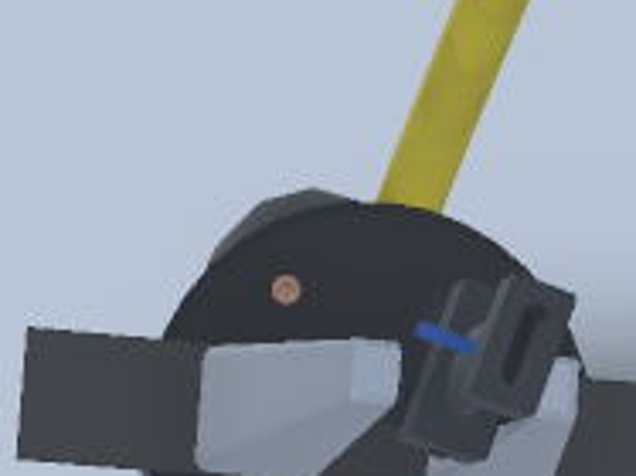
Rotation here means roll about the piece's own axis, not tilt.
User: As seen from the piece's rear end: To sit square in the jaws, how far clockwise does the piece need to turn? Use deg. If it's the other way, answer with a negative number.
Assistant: 15.7
